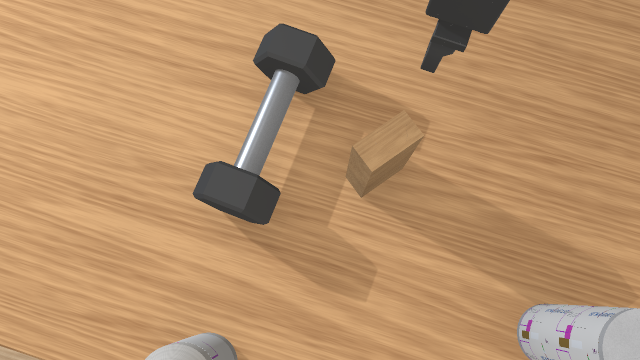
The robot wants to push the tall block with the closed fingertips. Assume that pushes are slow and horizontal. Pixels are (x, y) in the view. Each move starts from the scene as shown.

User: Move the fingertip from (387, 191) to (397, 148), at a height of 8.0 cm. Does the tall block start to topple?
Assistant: Yes

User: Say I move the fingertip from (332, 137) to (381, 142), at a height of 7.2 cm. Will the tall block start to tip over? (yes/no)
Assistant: yes
